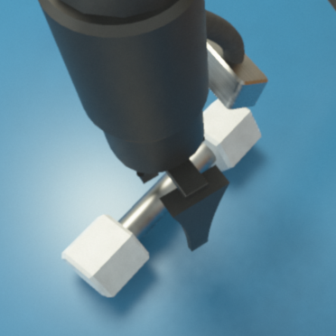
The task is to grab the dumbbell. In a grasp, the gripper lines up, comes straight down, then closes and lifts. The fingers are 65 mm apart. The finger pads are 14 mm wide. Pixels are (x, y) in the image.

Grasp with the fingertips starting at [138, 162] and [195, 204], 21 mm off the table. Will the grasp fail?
No
